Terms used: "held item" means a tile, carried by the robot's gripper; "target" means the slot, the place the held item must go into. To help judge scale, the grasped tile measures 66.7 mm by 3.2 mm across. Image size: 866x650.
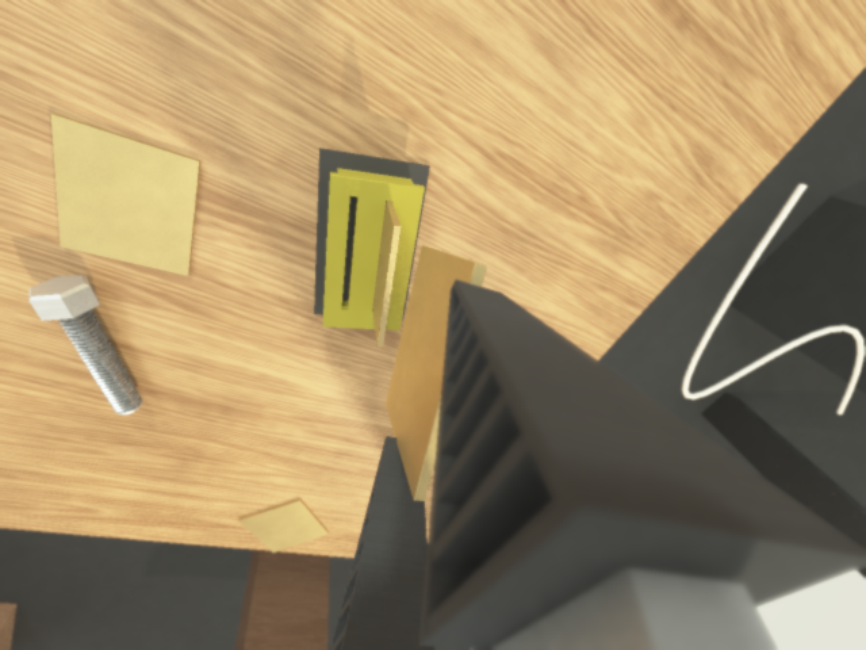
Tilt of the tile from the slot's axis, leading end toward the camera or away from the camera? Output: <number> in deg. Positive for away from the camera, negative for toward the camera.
18
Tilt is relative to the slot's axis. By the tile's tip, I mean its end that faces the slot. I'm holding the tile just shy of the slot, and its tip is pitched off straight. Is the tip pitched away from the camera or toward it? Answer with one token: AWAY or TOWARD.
AWAY
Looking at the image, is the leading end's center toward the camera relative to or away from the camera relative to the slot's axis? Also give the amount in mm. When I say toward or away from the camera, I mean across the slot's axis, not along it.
1.2 mm toward
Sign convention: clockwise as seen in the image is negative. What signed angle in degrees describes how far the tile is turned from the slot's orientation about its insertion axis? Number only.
-7
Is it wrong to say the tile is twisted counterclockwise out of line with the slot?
Yes
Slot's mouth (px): [349, 257]
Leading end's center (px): [406, 328]
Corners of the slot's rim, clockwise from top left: [350, 195], [358, 196], [348, 310], [341, 309]
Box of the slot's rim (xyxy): [341, 195, 358, 310]
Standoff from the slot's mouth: 75.9 mm
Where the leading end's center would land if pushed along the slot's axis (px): [388, 251]
